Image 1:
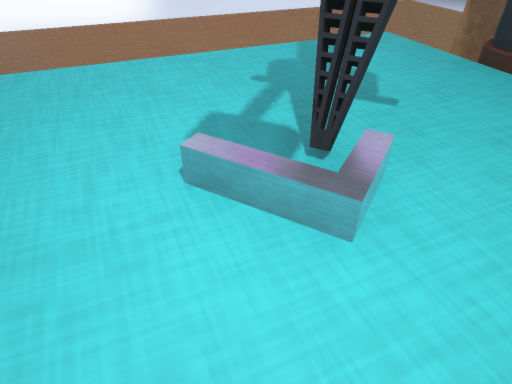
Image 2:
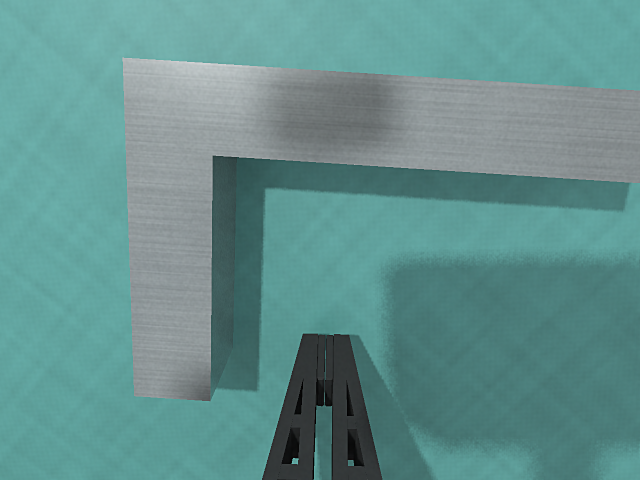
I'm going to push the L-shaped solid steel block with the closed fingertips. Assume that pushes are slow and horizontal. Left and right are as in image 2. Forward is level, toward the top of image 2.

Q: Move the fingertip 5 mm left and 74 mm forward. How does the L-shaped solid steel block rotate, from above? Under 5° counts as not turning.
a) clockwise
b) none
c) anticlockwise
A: b

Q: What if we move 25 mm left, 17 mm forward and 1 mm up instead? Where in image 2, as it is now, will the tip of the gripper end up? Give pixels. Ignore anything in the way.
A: (233, 294)

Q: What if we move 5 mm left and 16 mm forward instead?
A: (308, 296)

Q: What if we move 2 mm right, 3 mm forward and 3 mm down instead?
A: (333, 335)
